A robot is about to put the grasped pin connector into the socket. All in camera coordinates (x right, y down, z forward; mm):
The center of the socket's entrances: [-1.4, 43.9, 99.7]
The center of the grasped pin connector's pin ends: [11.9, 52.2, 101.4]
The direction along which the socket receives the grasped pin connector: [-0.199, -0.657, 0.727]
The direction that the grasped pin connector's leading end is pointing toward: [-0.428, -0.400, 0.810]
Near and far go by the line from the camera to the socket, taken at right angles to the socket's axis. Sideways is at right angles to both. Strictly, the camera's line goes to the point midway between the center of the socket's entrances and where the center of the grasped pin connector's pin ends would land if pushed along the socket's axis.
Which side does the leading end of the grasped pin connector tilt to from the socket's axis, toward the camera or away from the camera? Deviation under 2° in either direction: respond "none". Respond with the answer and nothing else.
Away
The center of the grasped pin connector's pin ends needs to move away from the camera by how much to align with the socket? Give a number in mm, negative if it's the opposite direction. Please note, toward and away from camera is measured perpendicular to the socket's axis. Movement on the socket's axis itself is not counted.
-8.8
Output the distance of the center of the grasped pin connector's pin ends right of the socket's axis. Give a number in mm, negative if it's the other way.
11.1
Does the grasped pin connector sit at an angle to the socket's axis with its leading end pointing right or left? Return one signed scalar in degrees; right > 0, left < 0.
-16
